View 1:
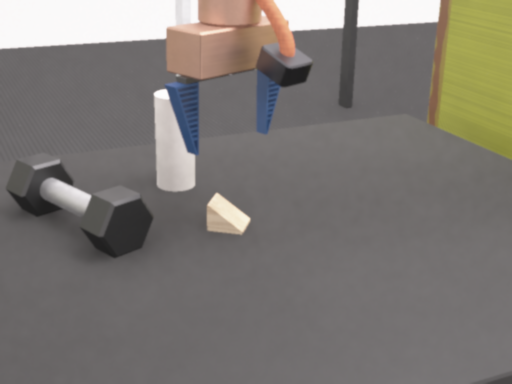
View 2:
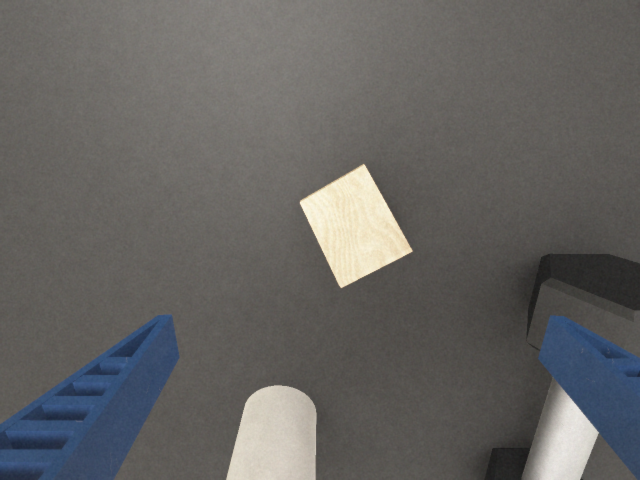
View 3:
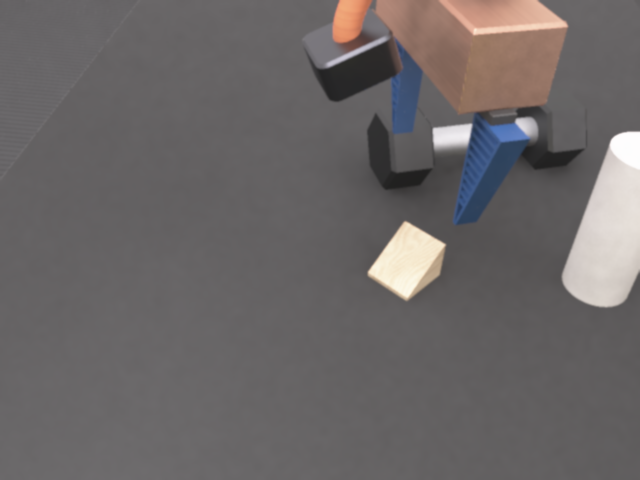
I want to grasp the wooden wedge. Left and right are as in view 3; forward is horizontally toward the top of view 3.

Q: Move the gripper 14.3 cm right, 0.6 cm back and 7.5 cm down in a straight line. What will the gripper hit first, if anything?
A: The cylinder
